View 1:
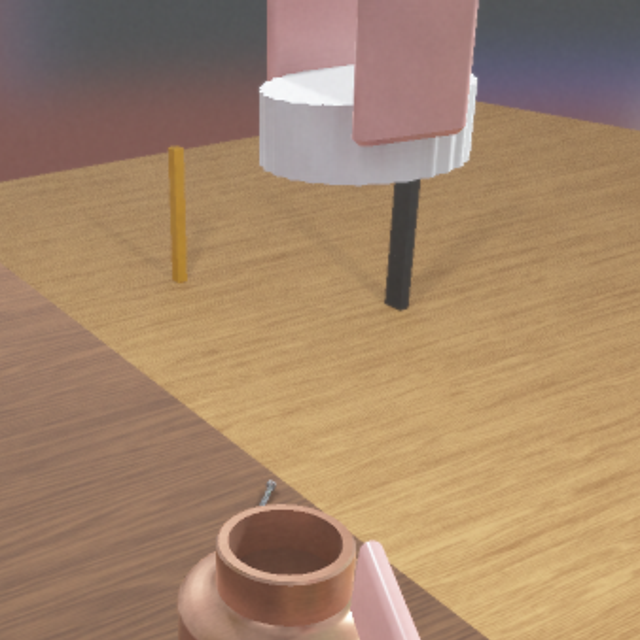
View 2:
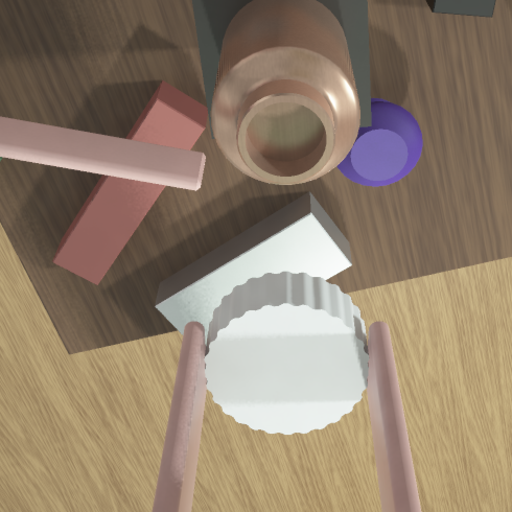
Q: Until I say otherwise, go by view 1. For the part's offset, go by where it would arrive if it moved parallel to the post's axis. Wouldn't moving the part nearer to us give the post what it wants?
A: Yes
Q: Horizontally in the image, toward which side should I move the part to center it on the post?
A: The left.
